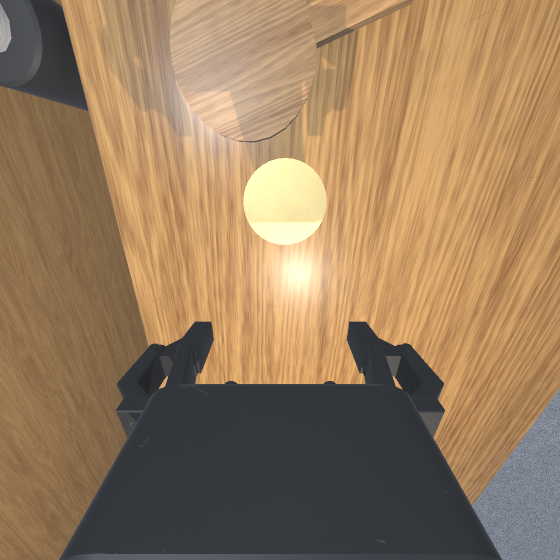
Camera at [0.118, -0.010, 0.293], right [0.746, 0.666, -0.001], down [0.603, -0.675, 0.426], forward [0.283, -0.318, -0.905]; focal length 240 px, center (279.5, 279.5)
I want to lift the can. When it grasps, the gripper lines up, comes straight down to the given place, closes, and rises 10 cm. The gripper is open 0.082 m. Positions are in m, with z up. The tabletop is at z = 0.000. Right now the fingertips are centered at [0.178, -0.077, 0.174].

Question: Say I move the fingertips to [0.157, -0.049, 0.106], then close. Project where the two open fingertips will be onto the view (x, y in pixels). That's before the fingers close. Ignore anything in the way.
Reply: [232, 243] and [334, 243]

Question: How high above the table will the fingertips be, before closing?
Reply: 0.106 m

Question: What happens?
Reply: It slips out as the fingers close.

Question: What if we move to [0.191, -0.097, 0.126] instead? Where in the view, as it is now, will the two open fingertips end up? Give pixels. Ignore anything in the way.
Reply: [226, 317] and [325, 317]

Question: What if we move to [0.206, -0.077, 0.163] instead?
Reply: [250, 342] and [370, 342]
